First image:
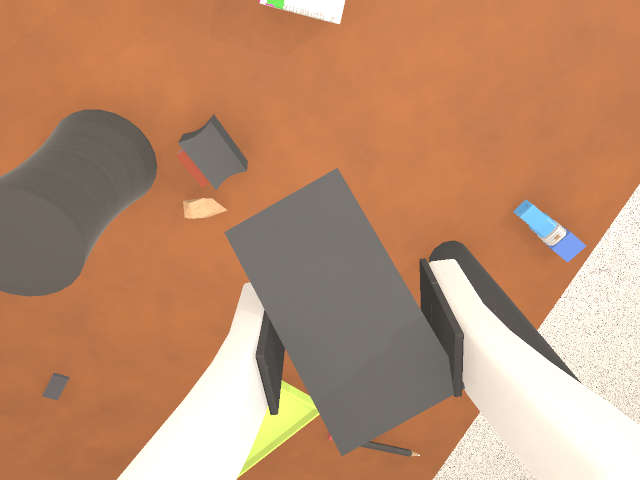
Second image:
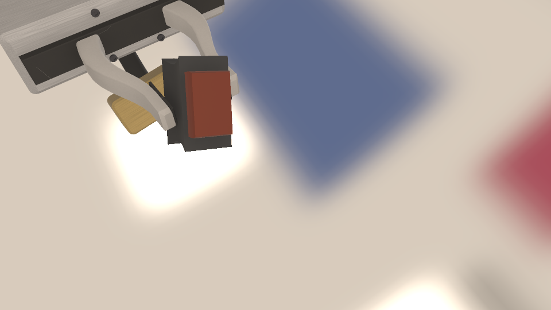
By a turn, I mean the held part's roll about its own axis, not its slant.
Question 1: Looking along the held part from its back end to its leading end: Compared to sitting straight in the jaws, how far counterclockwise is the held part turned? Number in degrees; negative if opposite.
23
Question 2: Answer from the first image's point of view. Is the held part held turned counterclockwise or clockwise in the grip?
Counterclockwise
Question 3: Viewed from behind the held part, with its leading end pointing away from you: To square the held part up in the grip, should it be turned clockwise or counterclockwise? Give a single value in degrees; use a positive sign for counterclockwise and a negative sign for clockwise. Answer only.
-23
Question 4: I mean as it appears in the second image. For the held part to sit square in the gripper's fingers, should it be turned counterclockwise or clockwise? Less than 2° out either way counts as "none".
Counterclockwise
